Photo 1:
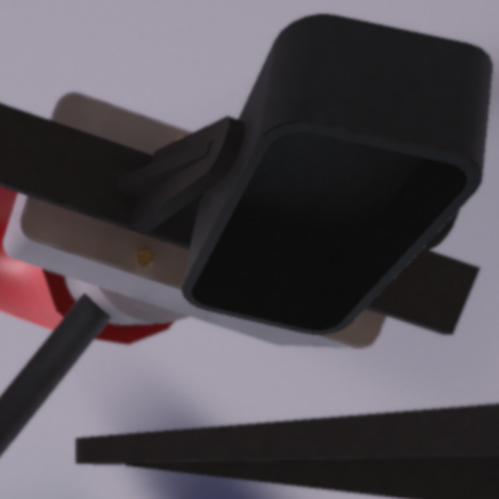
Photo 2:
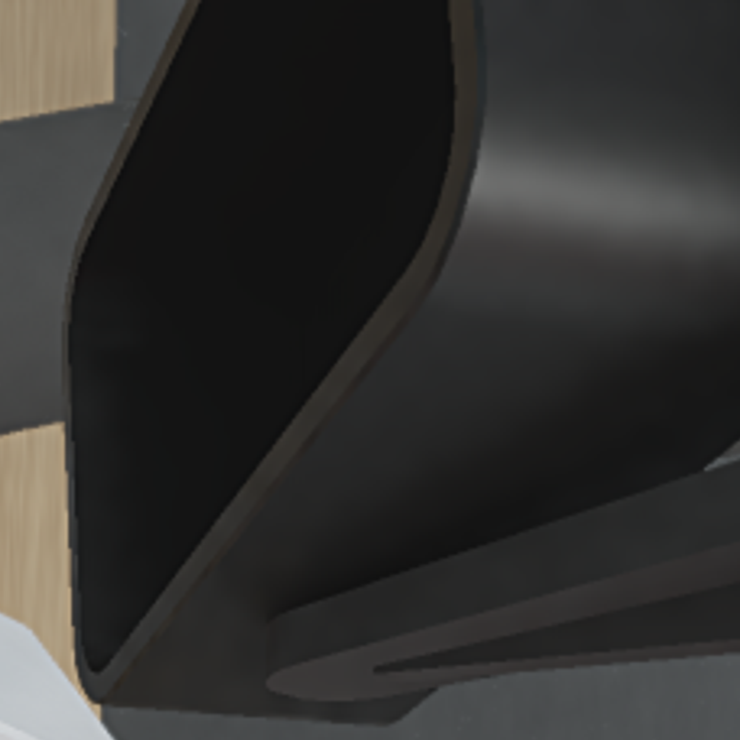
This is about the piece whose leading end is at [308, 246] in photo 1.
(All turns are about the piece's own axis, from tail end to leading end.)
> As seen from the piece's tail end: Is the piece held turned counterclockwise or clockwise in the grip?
Clockwise

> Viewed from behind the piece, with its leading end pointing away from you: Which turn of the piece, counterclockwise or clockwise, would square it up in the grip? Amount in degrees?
Counterclockwise, 8°
